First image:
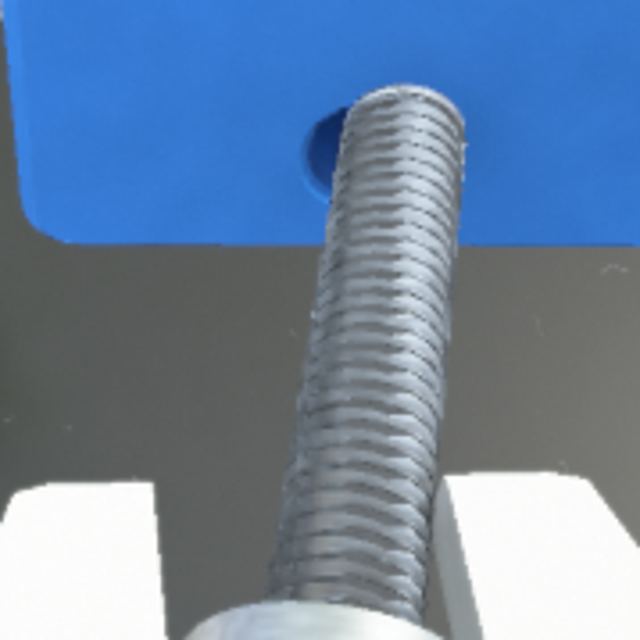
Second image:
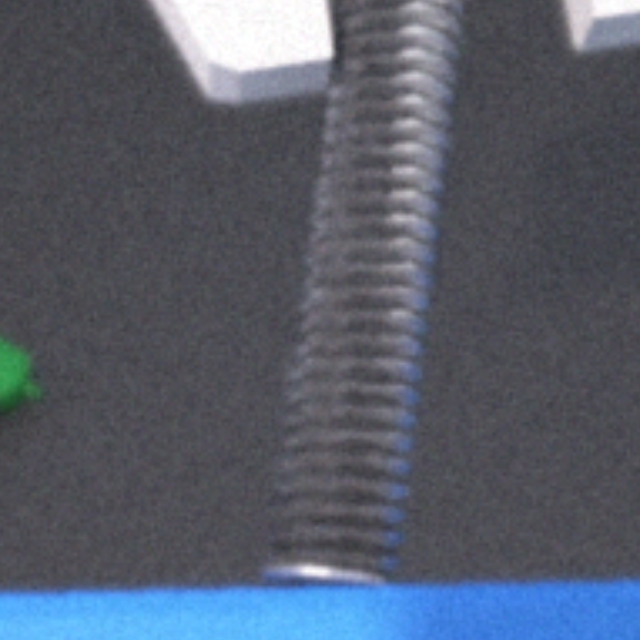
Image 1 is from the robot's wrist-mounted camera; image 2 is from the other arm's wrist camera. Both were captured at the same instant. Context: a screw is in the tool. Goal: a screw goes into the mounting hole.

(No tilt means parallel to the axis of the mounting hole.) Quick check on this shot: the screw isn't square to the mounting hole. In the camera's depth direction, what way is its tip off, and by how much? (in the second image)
Toward the camera, 3°

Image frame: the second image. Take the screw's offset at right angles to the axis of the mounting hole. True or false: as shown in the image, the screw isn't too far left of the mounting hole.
False

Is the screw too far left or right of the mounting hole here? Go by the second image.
left

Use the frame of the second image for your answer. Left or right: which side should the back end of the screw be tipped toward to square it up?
Left

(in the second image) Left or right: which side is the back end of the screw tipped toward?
Right

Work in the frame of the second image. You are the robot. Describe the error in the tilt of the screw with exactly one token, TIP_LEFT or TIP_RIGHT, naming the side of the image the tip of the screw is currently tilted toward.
TIP_LEFT

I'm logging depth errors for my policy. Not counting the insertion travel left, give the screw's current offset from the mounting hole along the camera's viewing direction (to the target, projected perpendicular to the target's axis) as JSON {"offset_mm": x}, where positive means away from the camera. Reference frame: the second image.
{"offset_mm": -4}

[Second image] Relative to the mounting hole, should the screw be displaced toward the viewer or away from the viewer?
Away from the viewer
